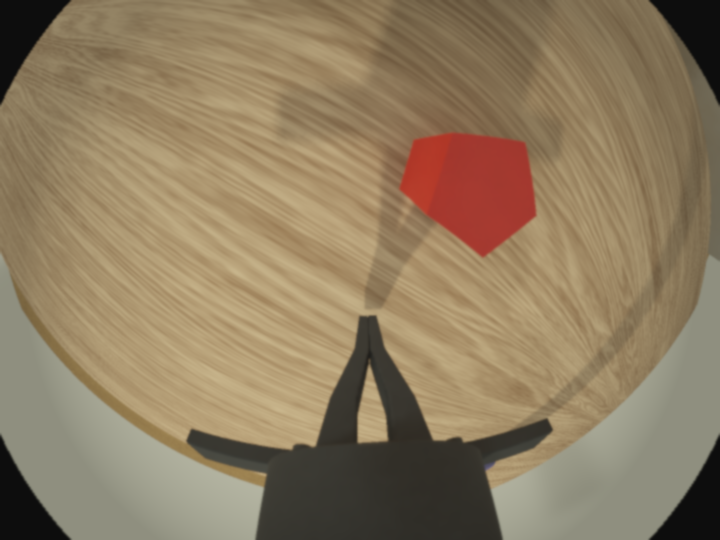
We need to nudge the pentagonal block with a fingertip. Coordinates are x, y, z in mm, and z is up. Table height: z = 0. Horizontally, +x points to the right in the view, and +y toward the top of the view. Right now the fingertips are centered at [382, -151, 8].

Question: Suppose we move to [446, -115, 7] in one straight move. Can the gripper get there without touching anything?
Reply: Yes.

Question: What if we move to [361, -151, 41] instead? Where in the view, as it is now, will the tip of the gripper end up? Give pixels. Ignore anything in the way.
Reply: [314, 377]
